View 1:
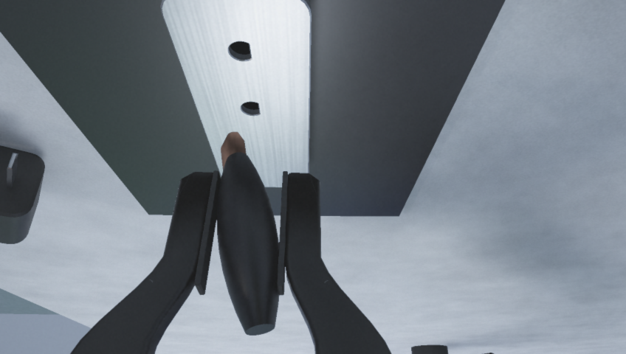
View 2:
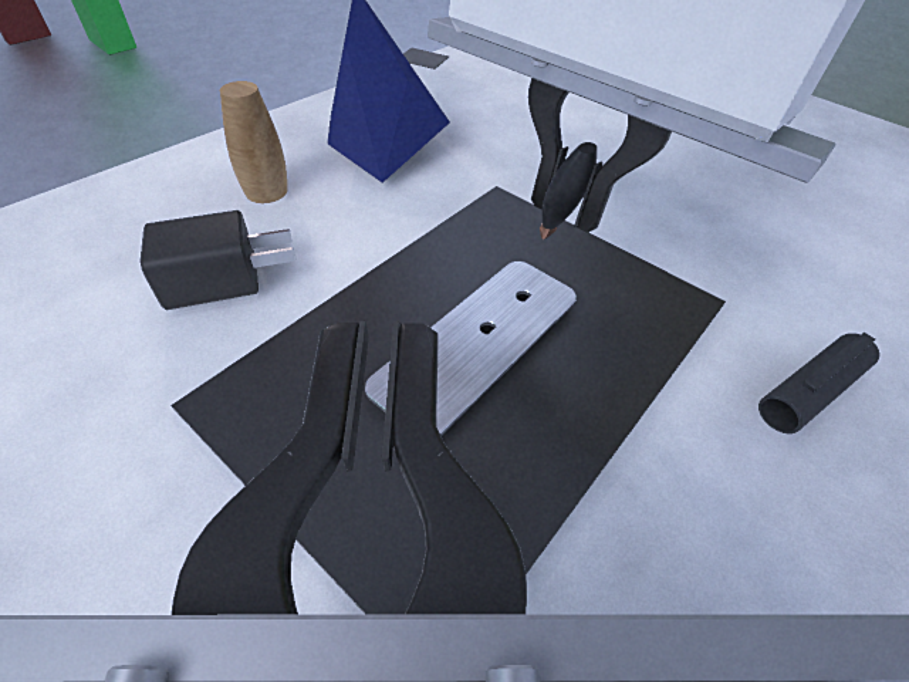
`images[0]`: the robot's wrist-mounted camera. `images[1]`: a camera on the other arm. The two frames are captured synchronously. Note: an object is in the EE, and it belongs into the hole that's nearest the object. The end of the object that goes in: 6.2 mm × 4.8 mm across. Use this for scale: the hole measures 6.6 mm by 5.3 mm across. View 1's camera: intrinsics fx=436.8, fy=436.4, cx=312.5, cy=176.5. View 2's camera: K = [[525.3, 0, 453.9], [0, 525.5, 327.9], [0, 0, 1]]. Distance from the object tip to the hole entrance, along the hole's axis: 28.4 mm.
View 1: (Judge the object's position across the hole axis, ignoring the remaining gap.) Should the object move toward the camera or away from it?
away
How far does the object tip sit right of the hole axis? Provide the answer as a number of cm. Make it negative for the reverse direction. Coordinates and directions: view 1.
0.01
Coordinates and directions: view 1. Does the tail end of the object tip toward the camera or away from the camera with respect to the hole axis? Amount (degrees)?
Toward, 4.0 degrees
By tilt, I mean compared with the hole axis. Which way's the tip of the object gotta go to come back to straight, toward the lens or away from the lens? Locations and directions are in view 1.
Toward
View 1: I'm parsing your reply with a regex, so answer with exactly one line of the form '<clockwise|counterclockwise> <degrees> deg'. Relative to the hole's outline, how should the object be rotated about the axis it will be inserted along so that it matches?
counterclockwise 8.0 deg
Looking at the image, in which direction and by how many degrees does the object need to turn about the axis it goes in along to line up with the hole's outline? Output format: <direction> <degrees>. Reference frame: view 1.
counterclockwise 8.0
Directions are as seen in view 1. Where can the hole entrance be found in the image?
x=242, y=51
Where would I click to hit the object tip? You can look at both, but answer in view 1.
x=234, y=135
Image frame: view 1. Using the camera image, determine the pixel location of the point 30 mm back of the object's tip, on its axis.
x=252, y=273
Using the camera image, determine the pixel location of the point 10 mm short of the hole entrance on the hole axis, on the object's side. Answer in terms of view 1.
x=238, y=82
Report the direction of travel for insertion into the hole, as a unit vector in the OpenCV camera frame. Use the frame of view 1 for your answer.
[0.00, -0.88, 0.47]
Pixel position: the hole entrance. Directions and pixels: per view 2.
x=523, y=296
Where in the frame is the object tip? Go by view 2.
x=544, y=236
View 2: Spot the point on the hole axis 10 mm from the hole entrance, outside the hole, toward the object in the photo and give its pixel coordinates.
x=527, y=278
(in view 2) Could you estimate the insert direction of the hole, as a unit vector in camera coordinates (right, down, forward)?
[-0.04, 0.66, 0.75]
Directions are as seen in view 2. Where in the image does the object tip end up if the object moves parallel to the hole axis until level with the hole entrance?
x=533, y=290
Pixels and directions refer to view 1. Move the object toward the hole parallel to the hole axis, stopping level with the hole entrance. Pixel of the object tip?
x=244, y=36
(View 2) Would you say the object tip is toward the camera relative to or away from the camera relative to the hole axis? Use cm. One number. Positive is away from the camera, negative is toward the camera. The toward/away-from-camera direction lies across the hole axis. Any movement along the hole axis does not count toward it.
0.40
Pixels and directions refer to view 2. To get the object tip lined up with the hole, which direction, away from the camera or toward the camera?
Toward
